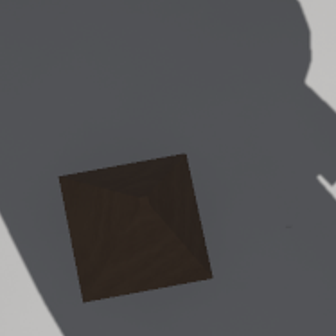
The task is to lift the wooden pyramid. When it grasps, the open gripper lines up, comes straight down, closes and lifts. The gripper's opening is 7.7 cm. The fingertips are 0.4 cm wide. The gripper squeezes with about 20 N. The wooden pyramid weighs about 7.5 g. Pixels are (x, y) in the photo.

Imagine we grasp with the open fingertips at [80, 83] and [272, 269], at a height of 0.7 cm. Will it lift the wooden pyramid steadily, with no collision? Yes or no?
No
